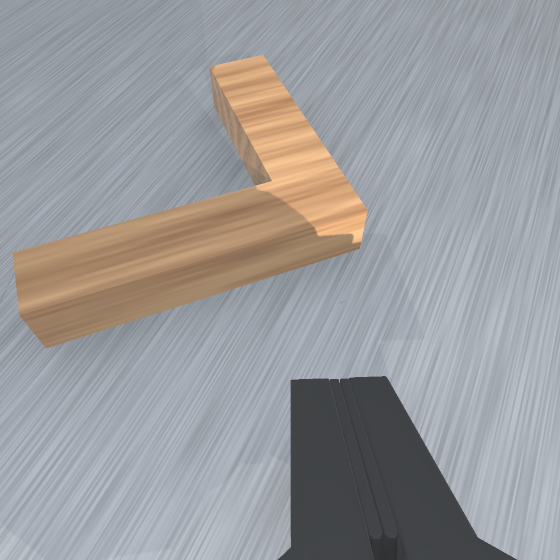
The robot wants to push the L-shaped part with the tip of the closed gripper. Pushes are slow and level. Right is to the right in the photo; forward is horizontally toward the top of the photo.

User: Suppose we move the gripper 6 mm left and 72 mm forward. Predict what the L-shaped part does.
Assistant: It slides, and turns counterclockwise by about 20° (seen from above).
